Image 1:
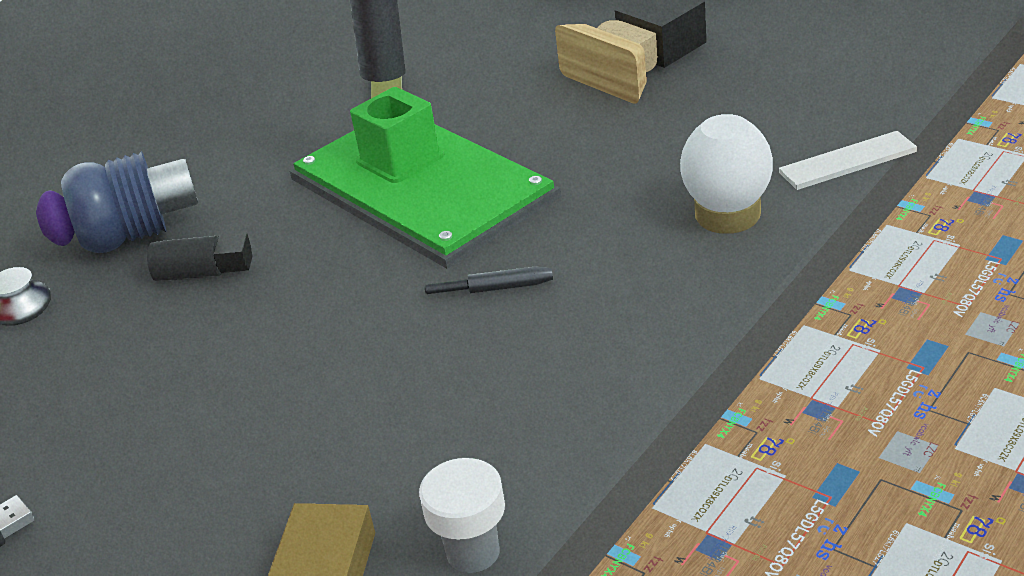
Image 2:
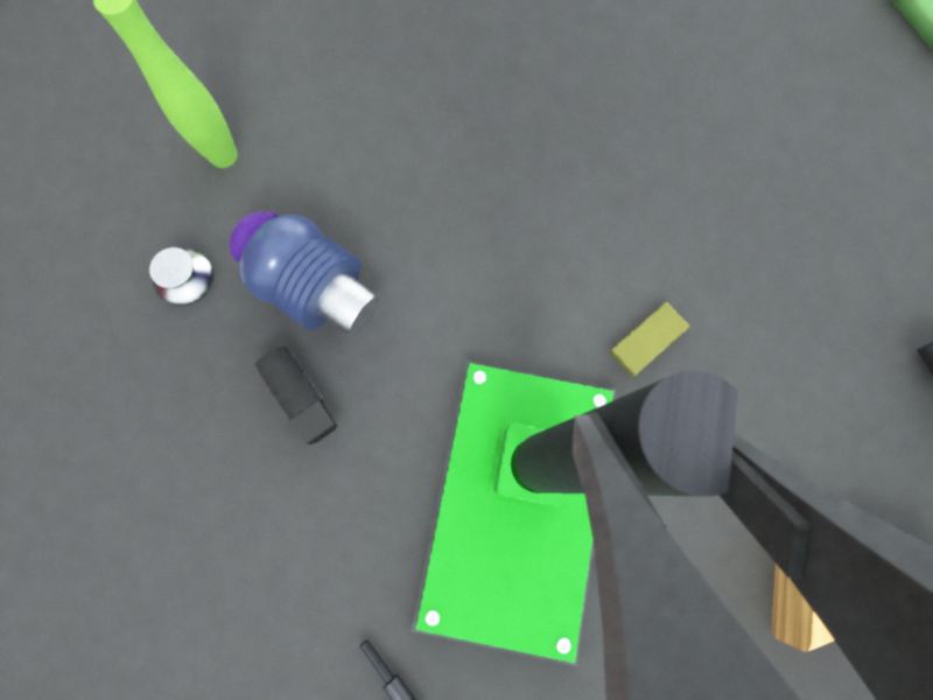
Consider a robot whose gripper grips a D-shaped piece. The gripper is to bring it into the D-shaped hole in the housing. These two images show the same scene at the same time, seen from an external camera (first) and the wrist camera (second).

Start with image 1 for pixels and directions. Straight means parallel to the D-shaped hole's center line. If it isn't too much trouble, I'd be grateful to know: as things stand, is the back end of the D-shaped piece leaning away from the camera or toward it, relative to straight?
Away

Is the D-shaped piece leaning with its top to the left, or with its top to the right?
Top to the right

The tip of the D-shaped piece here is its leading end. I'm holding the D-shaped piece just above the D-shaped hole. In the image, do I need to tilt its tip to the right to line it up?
Yes
